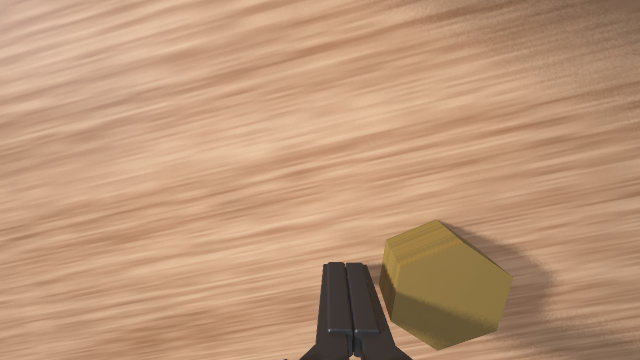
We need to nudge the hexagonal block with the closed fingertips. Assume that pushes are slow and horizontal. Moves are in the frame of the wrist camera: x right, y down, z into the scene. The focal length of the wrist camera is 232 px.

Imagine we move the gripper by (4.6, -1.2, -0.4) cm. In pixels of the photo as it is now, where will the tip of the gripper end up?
(432, 252)

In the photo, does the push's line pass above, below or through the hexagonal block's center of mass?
Above it

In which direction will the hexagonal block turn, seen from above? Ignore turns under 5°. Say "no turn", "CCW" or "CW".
CW

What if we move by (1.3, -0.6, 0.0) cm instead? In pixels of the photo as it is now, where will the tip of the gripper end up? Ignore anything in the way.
(369, 261)
